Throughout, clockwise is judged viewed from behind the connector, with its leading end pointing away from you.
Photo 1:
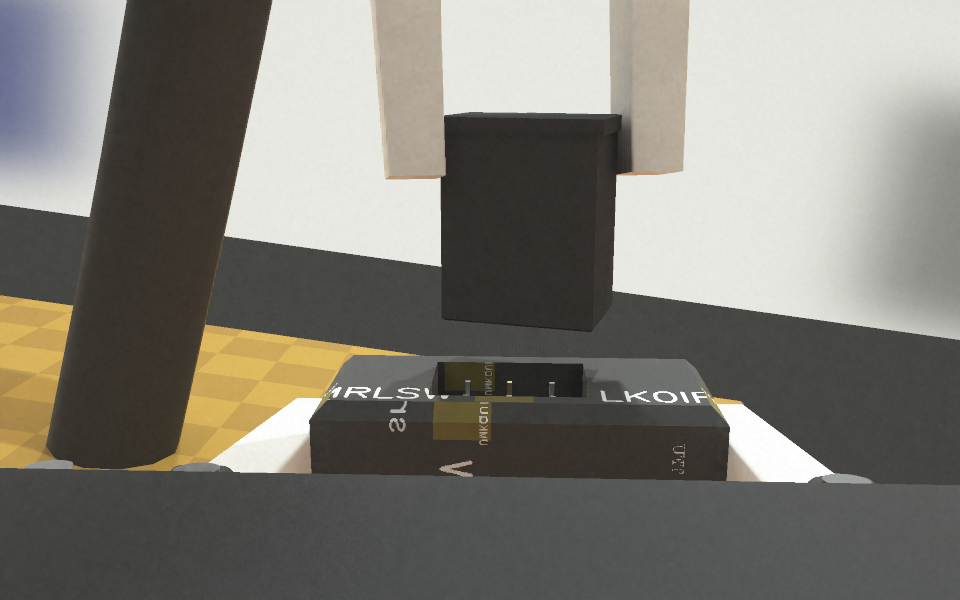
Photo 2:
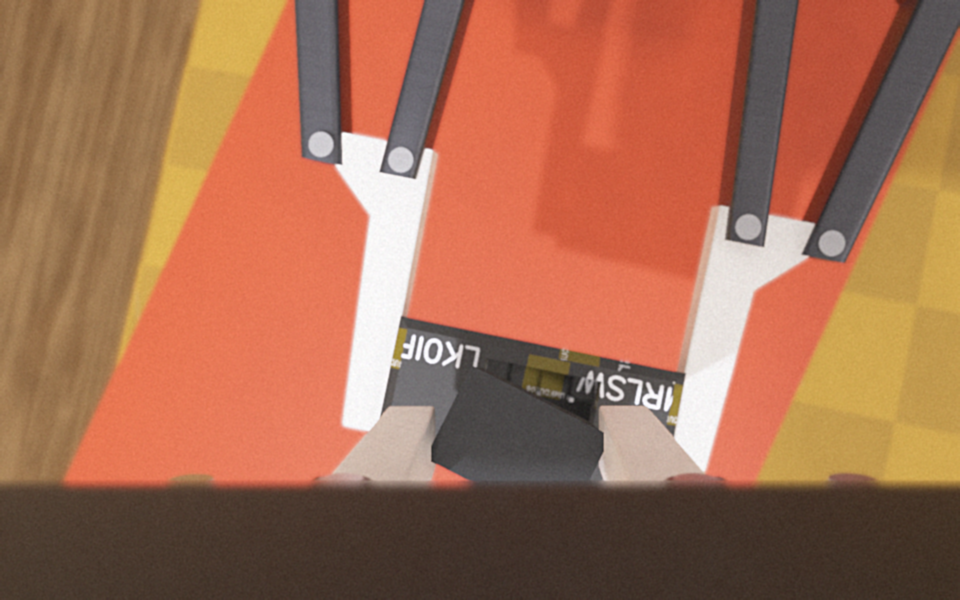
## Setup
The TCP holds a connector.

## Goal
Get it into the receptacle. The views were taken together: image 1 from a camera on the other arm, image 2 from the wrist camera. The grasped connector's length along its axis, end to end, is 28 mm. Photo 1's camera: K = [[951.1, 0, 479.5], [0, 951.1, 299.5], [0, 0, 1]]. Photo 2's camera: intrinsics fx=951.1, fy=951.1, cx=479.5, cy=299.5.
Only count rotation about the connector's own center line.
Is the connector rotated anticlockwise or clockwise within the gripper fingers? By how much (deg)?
Clockwise, 27°
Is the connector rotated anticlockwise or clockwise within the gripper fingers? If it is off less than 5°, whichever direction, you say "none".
Clockwise
